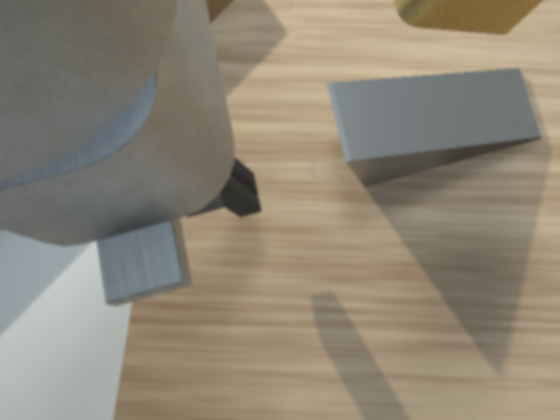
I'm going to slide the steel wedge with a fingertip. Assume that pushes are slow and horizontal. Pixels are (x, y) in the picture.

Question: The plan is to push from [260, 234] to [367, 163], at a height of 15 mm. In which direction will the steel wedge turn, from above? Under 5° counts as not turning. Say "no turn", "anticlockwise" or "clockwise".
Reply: no turn
